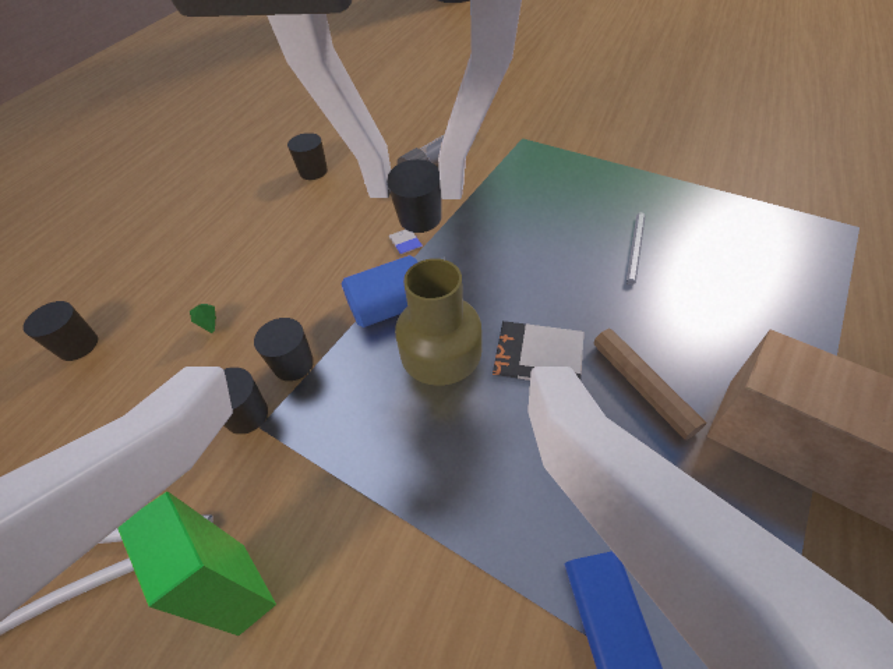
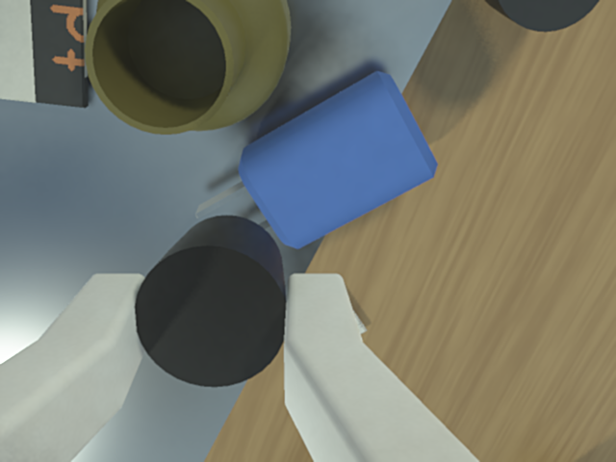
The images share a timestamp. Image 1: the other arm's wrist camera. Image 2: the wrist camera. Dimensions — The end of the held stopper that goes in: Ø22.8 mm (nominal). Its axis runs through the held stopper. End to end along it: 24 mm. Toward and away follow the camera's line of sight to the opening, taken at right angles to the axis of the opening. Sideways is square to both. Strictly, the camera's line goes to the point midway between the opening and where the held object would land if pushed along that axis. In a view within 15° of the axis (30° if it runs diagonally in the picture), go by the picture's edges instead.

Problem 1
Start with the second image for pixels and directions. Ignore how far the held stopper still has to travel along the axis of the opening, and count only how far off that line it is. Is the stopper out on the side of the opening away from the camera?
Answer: Yes
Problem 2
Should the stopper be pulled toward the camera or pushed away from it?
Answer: pulled
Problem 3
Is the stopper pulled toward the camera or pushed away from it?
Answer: pushed
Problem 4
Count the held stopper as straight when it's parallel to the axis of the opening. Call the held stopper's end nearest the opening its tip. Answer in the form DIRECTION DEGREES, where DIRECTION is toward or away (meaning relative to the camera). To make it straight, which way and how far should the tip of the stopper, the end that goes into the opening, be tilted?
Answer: toward 6.5
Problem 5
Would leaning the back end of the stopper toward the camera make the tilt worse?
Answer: Yes
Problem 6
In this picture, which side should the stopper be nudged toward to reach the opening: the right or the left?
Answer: It should be nudged toward the left.
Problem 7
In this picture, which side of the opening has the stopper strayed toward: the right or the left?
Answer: It has strayed toward the right.
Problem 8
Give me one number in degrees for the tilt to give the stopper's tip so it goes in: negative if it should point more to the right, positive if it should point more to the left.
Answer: +3.4°
